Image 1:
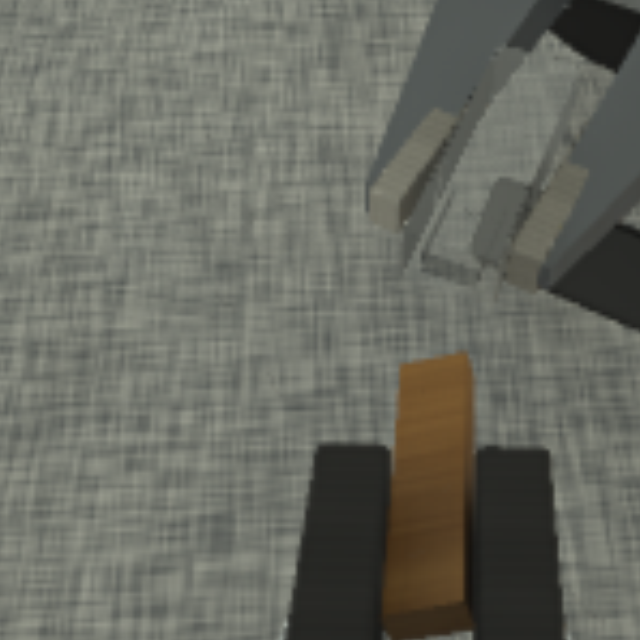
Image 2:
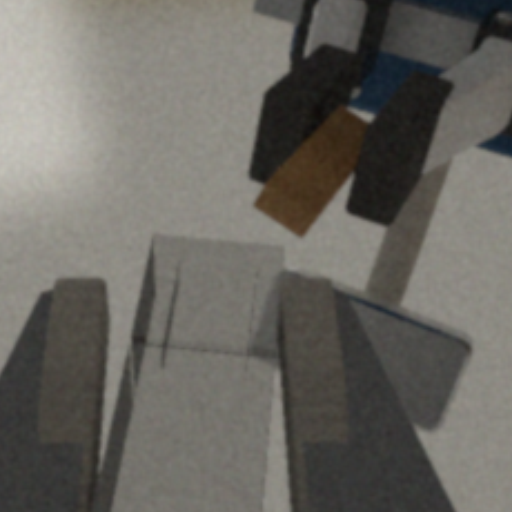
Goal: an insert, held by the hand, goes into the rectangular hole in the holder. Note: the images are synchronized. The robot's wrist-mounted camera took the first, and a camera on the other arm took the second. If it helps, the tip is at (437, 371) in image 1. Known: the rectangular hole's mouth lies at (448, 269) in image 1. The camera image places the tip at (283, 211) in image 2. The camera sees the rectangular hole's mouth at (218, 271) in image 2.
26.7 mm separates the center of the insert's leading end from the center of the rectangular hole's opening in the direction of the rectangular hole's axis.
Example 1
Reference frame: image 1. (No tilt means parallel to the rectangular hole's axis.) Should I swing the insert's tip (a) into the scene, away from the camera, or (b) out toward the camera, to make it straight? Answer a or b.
b

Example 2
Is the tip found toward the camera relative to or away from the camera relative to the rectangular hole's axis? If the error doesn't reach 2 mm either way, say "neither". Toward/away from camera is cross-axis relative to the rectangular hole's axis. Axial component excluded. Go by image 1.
toward

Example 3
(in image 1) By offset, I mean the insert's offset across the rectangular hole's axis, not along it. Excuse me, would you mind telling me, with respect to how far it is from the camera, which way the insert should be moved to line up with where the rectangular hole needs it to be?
Farther from the camera
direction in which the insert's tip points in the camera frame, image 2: [-0.42, 0.46, -0.78]
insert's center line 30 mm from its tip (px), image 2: (341, 144)
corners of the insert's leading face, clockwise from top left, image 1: (399, 364), (466, 351), (474, 377), (408, 390)
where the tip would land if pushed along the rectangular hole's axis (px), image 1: (498, 229)
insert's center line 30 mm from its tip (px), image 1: (430, 552)
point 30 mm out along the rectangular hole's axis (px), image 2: (240, 125)

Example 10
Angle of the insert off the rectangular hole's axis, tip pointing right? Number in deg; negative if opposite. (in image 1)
-14

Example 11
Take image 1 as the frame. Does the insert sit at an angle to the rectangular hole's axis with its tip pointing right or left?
left

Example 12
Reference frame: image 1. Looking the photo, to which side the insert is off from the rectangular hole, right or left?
Right

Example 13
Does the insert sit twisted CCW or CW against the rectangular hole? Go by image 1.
It sits twisted 20° CCW.

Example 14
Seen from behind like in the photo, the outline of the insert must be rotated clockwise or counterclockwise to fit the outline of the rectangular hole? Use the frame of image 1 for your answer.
clockwise
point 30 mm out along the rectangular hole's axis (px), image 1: (376, 425)

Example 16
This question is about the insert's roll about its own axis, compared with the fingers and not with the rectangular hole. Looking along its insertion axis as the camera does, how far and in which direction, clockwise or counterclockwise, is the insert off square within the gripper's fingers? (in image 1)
It's 16° counterclockwise off square in the fingers.

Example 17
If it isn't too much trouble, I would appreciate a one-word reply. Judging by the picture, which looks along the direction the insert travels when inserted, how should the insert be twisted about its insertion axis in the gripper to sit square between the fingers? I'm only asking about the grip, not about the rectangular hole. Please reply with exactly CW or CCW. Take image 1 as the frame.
CW
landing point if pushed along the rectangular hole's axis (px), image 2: (271, 344)

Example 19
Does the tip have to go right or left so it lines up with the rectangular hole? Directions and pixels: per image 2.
left

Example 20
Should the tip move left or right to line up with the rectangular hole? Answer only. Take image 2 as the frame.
left

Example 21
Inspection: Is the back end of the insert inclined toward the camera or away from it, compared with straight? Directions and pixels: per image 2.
The back end is inclined 15° away from the camera.

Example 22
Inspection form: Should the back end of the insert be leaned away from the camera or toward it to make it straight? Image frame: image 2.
The back end should be leaned 15° toward the camera.
